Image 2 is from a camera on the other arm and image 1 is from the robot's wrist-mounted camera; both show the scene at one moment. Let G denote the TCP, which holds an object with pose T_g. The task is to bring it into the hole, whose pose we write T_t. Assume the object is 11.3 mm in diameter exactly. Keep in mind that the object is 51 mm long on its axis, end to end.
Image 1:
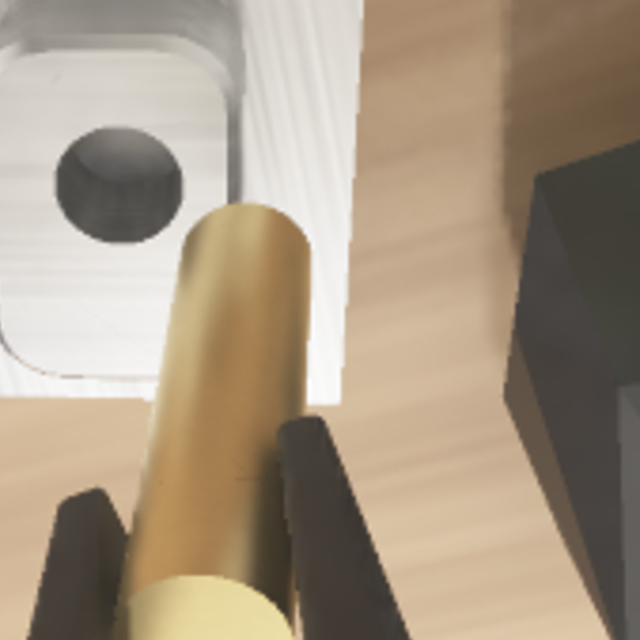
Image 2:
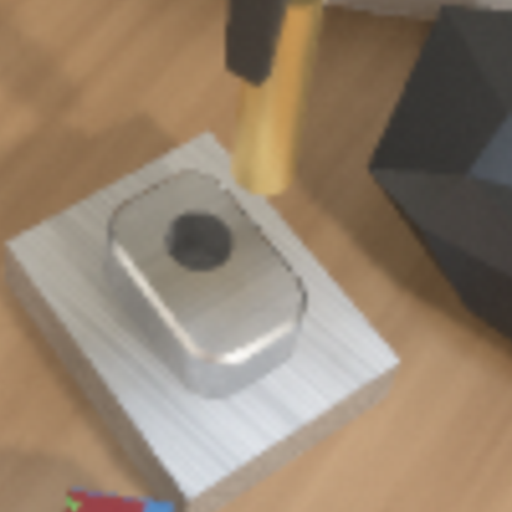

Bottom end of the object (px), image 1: [246, 262]
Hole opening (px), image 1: [118, 186]
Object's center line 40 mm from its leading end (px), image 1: [213, 544]
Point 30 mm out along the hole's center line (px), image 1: [84, 361]
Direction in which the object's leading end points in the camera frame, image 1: [0.15, -0.58, 0.80]
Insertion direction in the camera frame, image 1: [0.13, -0.60, 0.79]
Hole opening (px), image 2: [199, 241]
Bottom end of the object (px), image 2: [263, 167]
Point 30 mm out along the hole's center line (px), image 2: [214, 144]
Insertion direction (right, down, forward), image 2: [-0.06, 0.67, 0.74]
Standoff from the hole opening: 13.5 mm
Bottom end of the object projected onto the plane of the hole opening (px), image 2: [254, 209]
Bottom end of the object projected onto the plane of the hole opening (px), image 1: [250, 189]
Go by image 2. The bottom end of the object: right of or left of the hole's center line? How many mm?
Right, 8.6 mm
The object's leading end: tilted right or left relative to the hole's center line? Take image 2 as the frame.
Right
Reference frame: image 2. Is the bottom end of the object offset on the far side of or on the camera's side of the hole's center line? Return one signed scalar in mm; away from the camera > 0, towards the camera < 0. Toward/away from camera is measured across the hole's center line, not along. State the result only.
8.4
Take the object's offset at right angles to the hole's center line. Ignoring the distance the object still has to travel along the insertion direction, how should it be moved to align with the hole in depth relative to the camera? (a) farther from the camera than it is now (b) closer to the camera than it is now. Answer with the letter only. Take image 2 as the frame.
b
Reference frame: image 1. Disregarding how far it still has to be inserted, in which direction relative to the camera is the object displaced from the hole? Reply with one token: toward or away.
toward
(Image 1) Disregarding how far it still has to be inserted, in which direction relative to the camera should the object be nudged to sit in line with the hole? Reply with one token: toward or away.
away
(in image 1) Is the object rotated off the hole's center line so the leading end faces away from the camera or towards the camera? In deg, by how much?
Away, 1°
